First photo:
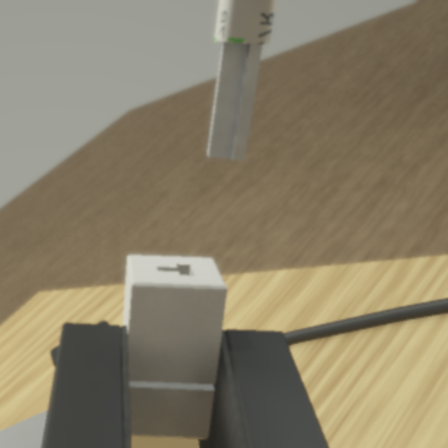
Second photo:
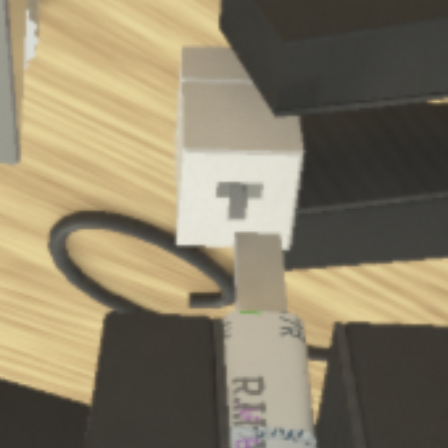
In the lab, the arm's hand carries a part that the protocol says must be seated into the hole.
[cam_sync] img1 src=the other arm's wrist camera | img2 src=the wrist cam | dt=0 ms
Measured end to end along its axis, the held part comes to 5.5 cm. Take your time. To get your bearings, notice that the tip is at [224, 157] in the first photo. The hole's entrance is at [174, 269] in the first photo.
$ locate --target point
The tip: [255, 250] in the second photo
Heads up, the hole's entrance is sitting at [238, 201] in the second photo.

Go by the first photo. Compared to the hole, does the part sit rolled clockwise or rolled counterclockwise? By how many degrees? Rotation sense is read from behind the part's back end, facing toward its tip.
0°
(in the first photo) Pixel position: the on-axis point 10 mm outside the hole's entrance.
[180, 205]
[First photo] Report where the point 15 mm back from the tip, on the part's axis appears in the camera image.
[240, 44]
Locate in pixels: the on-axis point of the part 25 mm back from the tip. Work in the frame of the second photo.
[265, 404]
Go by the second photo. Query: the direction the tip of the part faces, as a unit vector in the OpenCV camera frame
[0.09, -0.63, 0.78]
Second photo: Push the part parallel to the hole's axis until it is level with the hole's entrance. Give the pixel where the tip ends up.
[247, 163]
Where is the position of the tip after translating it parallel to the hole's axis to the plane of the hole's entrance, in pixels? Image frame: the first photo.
[210, 272]
